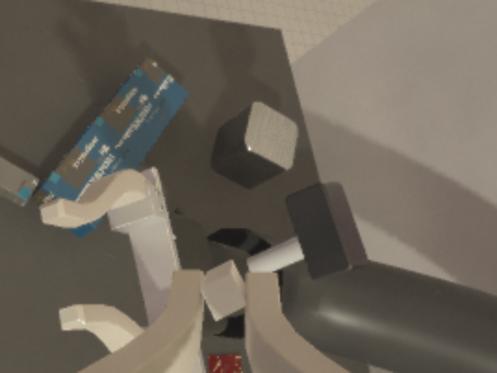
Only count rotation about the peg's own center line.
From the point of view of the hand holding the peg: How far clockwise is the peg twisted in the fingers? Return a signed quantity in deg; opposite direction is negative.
-28.1
